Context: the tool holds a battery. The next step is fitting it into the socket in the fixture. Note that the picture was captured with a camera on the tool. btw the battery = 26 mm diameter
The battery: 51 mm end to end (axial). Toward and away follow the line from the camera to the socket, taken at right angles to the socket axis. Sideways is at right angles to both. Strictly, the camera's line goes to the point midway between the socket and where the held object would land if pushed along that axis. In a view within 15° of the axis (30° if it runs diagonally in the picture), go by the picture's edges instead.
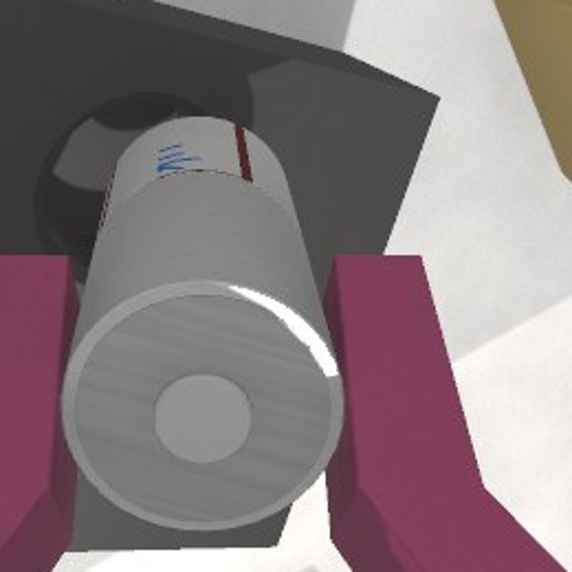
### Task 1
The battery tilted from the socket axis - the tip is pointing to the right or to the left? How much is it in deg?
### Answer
16° right
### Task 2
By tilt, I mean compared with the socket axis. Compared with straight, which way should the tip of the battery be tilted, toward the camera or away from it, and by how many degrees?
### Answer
Toward the camera, 17°
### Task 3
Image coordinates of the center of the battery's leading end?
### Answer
[198, 202]
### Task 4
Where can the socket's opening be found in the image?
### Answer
[138, 194]
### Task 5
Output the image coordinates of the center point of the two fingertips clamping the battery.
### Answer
[200, 300]
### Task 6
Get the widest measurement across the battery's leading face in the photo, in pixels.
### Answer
182
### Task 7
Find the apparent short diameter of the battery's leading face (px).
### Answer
169
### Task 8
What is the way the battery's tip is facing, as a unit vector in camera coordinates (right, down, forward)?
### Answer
[0.00, -0.25, 0.97]
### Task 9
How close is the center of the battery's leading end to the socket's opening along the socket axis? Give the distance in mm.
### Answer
9.6 mm
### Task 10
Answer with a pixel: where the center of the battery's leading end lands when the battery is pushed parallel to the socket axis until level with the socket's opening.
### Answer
[173, 178]
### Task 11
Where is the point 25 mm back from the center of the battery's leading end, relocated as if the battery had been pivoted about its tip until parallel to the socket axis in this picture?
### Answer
[281, 284]
